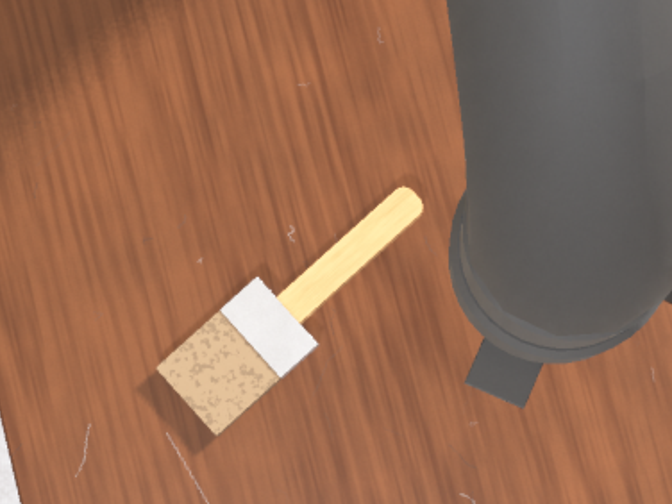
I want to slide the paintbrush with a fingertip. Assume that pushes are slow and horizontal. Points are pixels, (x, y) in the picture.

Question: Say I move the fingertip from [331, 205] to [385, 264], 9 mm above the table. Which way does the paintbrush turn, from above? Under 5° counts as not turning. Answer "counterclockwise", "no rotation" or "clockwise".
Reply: clockwise
